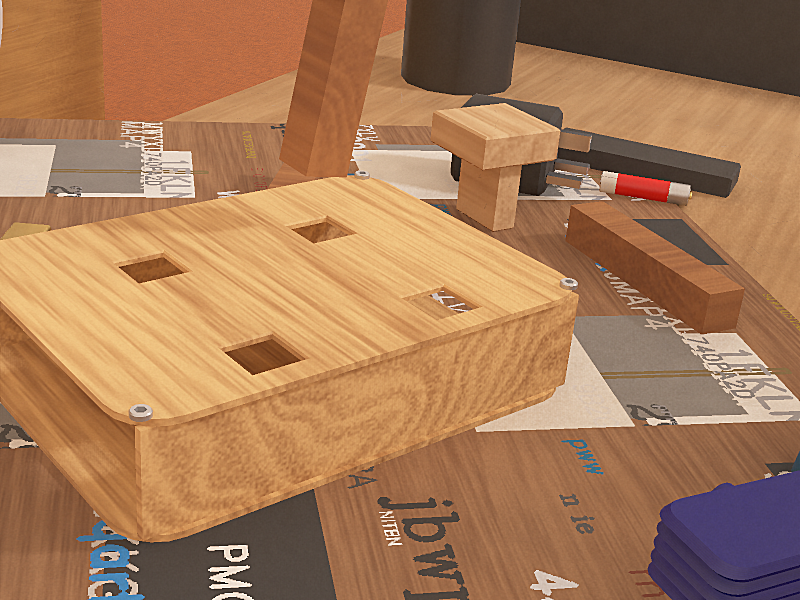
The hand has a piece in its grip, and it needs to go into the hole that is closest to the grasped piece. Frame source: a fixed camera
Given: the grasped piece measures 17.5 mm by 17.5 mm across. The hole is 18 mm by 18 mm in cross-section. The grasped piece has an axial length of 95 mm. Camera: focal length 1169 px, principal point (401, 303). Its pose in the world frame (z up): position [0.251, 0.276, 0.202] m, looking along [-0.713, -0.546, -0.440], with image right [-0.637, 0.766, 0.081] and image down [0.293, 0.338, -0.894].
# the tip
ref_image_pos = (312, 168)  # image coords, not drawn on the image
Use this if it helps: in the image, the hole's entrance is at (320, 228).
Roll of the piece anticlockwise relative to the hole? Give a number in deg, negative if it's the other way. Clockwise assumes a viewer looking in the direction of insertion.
-1
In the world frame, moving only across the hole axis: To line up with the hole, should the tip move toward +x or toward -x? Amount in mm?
-x, 1 mm
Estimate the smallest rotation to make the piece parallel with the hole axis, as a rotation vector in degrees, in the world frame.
[4, 9, 0]
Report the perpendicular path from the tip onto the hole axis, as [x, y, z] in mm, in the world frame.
[-0.5, 4.7, 0.0]
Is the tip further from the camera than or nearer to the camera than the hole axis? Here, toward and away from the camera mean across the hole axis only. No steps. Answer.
further
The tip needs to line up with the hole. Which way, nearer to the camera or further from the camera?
nearer
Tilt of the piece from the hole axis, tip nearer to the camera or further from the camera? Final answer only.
nearer
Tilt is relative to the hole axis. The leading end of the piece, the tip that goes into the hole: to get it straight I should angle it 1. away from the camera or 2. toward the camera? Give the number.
1
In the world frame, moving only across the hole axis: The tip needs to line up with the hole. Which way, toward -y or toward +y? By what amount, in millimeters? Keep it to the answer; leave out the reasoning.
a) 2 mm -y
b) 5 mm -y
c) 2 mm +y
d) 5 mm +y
d
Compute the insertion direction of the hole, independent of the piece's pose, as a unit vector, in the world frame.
[0.00, 0.00, -1.00]
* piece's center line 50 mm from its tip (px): (344, 27)
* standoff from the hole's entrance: 22 mm
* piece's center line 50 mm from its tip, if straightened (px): (319, 26)
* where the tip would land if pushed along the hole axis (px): (309, 225)
